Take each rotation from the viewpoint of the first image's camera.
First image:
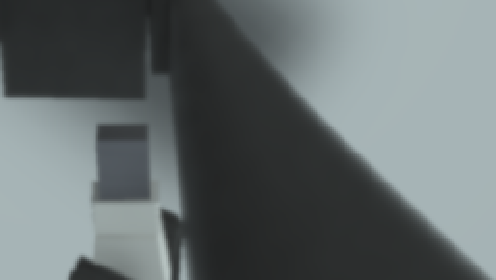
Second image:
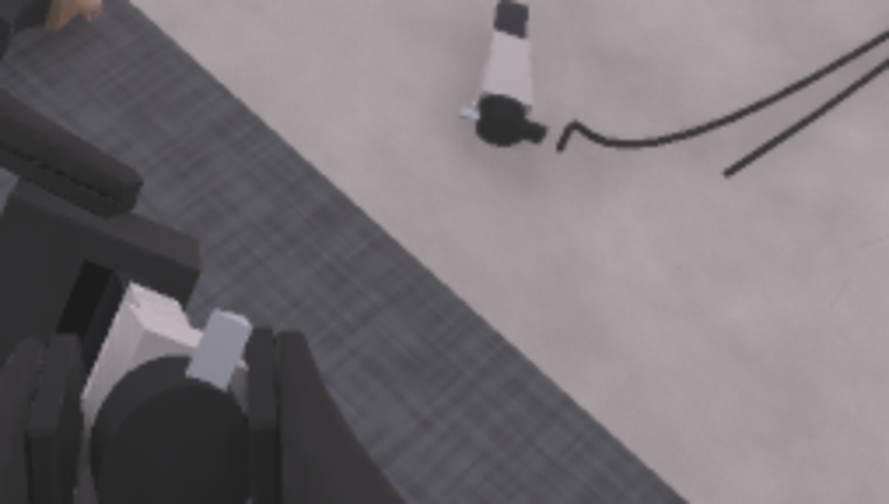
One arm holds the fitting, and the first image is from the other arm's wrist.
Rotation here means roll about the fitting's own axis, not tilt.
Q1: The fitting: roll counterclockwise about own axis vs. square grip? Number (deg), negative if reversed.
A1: 25
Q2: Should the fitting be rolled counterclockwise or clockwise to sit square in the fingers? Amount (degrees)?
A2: clockwise, 25°
